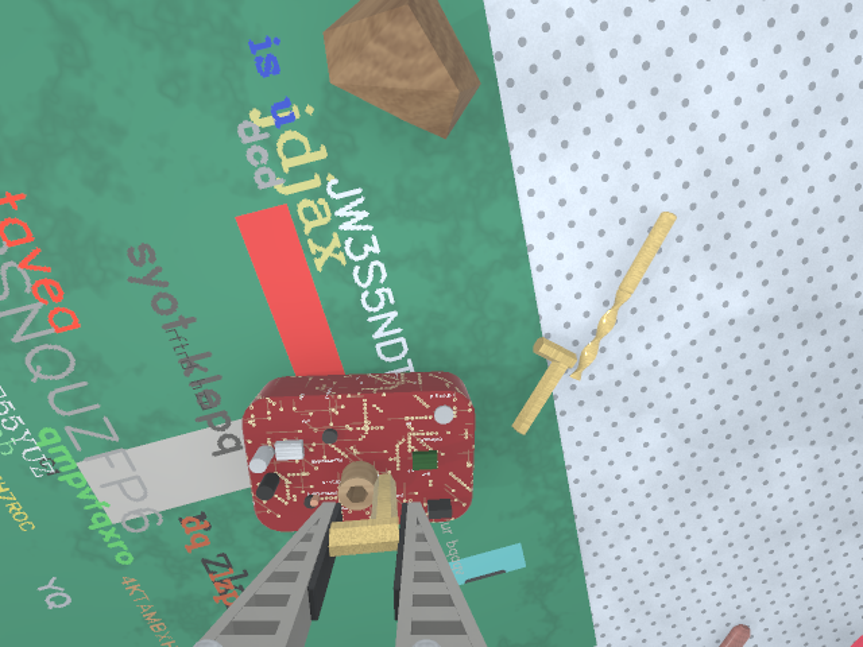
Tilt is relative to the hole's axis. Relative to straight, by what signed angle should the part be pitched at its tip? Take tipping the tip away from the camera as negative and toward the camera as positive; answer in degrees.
+19°

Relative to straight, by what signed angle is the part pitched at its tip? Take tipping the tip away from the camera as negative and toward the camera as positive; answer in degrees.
-19°

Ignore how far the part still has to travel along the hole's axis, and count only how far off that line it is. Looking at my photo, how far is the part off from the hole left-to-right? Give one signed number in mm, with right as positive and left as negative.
+10.0 mm

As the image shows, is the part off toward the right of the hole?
Yes

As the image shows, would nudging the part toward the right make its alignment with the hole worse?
Yes

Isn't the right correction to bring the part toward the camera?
No

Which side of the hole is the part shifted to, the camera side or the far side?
The camera side, 8.2 mm.
